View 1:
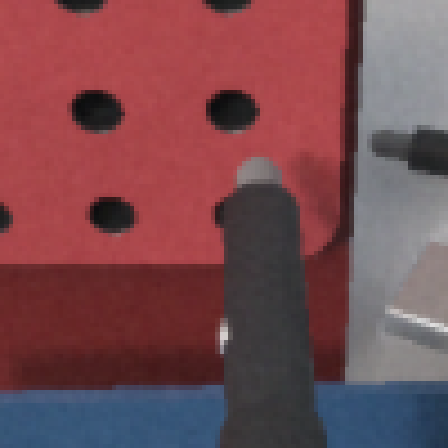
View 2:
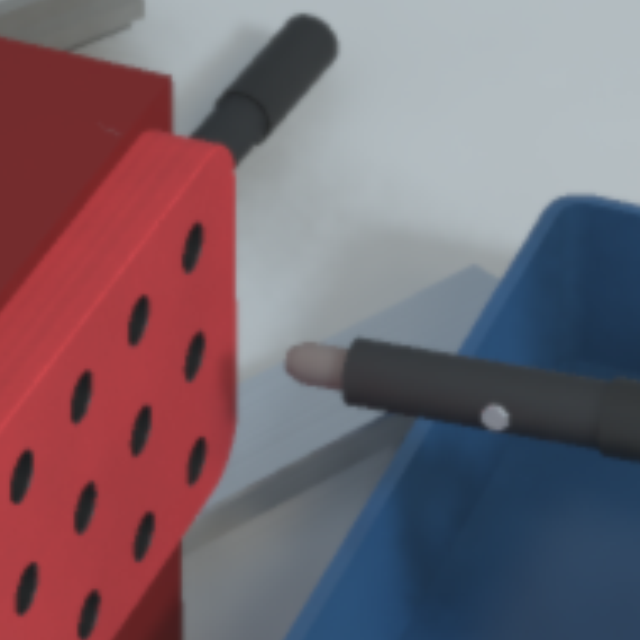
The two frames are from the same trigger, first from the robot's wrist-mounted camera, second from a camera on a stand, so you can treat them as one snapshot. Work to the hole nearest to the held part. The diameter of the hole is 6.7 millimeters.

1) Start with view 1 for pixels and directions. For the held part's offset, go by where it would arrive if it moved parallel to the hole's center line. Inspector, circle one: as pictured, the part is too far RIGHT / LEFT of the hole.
Right
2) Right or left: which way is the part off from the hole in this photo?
It's off to the right.
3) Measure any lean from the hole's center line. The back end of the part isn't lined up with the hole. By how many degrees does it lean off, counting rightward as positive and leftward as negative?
+2°
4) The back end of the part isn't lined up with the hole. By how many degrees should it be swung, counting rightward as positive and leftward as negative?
-2°
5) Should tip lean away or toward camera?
toward
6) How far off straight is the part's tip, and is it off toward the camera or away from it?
3°, away from the camera
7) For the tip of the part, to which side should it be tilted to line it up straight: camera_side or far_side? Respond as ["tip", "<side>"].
["tip", "camera_side"]
